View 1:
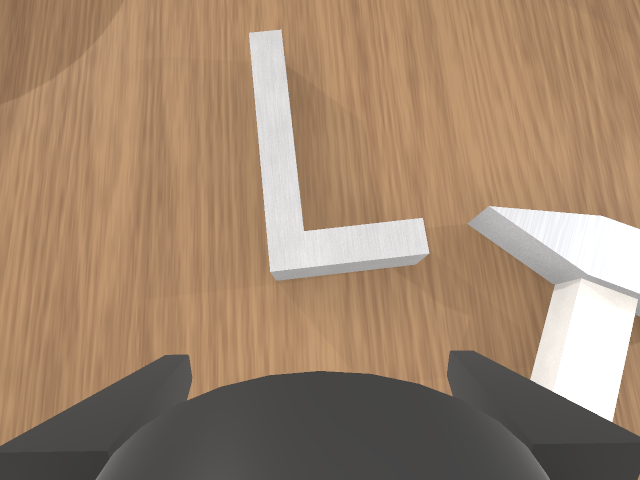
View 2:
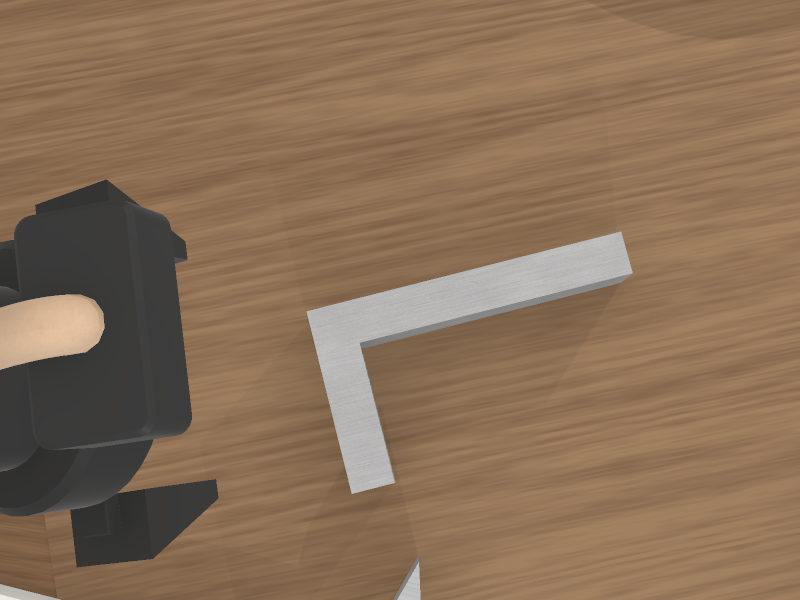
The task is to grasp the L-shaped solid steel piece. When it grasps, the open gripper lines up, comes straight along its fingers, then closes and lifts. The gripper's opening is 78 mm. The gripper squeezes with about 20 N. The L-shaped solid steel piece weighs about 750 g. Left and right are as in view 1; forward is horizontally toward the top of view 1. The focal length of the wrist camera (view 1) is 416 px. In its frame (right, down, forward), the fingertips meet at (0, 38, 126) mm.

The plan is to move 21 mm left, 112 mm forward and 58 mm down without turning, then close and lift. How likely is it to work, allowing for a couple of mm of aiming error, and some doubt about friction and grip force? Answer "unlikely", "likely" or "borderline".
borderline

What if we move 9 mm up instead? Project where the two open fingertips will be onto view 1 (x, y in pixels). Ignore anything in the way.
(181, 368) and (457, 364)

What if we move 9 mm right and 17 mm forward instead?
(223, 309) and (472, 305)
